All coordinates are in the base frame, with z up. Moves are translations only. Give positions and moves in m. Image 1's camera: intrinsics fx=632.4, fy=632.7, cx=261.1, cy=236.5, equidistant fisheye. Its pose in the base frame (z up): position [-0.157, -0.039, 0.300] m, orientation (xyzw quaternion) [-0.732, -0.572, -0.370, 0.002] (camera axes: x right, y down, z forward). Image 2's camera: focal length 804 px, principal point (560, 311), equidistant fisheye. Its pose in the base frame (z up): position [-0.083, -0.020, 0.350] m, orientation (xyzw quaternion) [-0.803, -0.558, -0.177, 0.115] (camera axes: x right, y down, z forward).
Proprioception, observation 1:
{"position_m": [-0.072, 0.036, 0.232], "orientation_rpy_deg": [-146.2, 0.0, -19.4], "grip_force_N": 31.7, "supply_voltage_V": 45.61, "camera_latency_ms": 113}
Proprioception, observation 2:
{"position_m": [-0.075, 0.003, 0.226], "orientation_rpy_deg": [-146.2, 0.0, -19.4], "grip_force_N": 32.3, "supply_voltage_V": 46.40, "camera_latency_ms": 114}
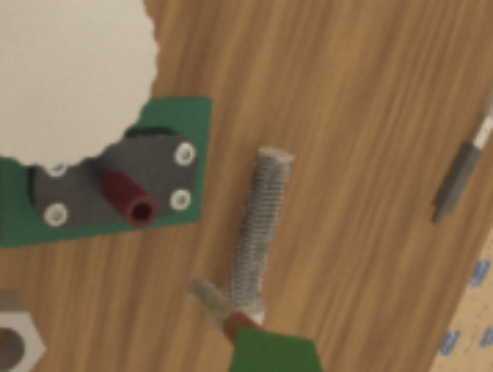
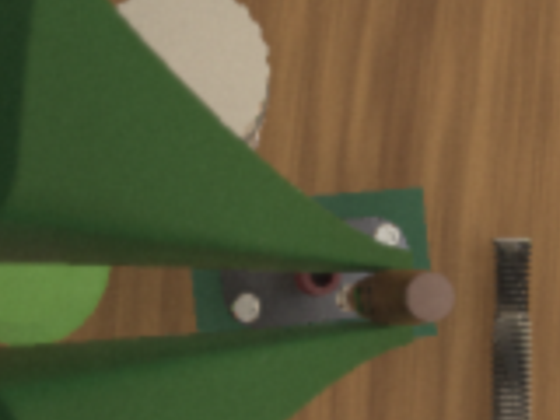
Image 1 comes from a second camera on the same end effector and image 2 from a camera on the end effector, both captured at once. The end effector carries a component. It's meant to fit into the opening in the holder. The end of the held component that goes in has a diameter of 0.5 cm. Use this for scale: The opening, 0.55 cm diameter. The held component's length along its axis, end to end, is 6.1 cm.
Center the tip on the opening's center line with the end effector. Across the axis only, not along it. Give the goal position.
[-0.080, 0.003, 0.226]
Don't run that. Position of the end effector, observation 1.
[-0.072, 0.036, 0.232]
